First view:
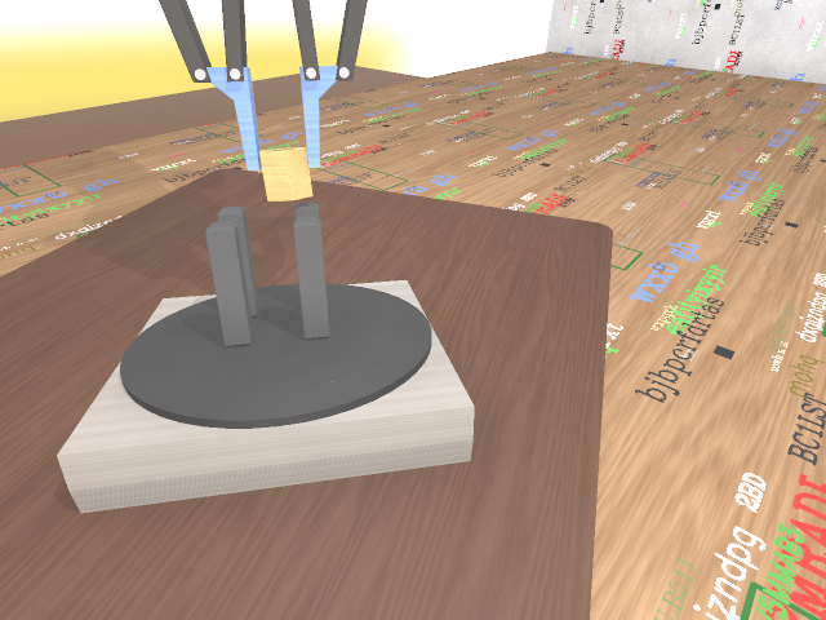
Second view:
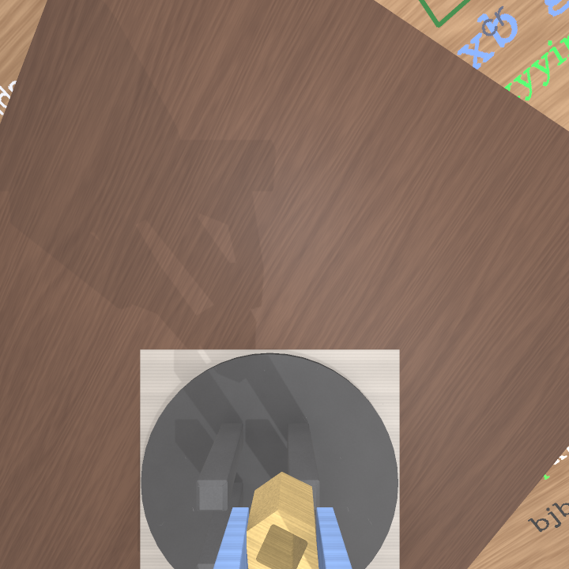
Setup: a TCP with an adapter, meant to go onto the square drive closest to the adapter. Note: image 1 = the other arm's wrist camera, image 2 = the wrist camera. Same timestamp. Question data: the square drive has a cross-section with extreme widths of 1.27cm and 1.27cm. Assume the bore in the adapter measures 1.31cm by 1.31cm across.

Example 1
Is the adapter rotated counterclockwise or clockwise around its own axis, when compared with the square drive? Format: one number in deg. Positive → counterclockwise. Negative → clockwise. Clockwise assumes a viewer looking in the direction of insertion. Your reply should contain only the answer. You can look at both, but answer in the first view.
-25
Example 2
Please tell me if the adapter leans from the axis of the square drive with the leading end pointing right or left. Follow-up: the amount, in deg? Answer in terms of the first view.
Right, 3°
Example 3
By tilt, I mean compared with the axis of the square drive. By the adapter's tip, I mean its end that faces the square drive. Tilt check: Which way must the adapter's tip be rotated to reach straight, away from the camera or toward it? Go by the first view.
The tip must be rotated 2° away from the camera.
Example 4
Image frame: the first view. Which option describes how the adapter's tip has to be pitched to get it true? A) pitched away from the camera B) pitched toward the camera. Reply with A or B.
A
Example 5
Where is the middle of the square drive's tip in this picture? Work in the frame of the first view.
[306, 204]
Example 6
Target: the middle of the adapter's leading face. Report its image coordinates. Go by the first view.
[289, 197]
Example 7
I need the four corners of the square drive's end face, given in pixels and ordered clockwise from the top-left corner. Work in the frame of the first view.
[296, 203], [316, 202], [316, 206], [295, 207]
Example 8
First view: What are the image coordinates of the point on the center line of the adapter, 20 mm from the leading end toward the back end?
[283, 157]
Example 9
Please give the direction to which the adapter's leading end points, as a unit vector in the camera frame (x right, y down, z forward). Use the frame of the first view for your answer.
[0.07, 0.93, 0.37]
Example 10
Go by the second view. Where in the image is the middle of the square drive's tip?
[304, 498]
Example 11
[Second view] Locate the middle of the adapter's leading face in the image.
[284, 505]
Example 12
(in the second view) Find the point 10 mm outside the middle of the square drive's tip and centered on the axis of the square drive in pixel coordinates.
[306, 515]
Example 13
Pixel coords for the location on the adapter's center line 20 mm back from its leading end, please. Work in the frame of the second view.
[282, 543]
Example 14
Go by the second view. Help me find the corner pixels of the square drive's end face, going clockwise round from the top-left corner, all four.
[291, 485], [317, 485], [317, 511], [291, 511]
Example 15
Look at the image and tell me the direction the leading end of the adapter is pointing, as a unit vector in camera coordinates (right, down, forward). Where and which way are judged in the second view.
[0.05, 0.03, 1.00]
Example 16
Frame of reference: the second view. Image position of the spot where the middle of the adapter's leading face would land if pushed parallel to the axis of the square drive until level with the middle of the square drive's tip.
[284, 498]
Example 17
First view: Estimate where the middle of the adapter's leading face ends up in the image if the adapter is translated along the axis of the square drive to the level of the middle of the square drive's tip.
[290, 205]
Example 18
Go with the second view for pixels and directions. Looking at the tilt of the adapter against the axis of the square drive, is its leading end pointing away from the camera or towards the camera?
Away
